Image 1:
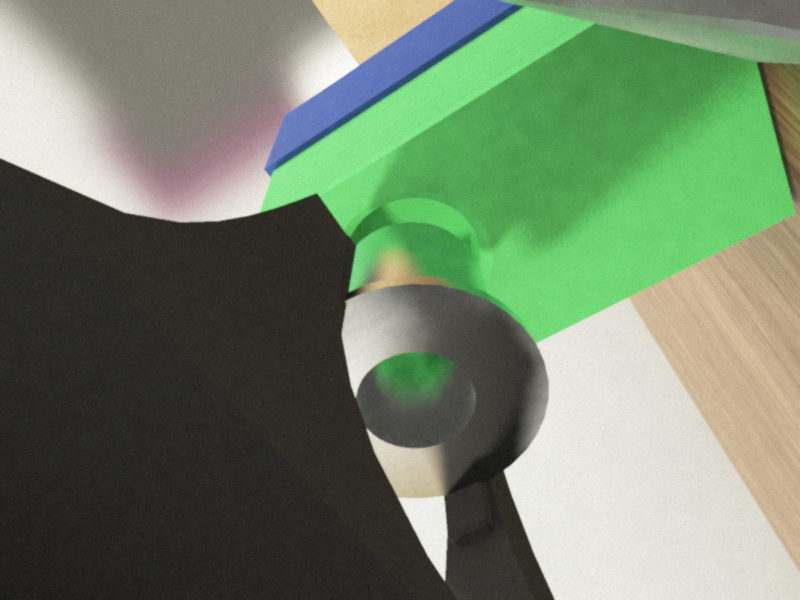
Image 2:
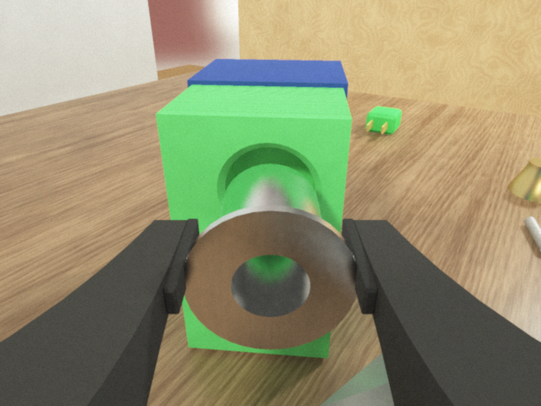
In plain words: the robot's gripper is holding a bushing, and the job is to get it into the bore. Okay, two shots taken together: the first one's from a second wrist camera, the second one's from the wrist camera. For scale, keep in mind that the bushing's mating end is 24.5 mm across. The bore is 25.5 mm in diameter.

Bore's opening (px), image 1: (413, 266)
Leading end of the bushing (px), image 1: (411, 289)
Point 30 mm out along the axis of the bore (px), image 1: (430, 369)
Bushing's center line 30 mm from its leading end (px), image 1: (415, 397)
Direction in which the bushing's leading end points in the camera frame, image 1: [0.00, -0.47, 0.88]
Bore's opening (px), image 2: (268, 193)
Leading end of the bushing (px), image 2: (270, 208)
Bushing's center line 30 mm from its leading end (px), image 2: (270, 284)
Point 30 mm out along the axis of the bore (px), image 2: (254, 257)
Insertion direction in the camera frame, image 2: [0.10, -0.48, 0.87]
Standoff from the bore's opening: 9.5 mm
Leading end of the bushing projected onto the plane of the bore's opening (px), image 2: (273, 191)
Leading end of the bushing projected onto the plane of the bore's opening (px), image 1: (407, 262)
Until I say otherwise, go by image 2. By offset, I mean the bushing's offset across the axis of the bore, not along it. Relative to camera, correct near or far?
Far
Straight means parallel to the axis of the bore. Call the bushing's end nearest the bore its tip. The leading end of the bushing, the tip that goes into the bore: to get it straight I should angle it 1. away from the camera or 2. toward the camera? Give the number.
2
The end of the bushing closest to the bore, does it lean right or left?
It leans left.
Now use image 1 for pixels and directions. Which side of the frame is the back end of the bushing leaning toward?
Left
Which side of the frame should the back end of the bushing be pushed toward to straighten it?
Right
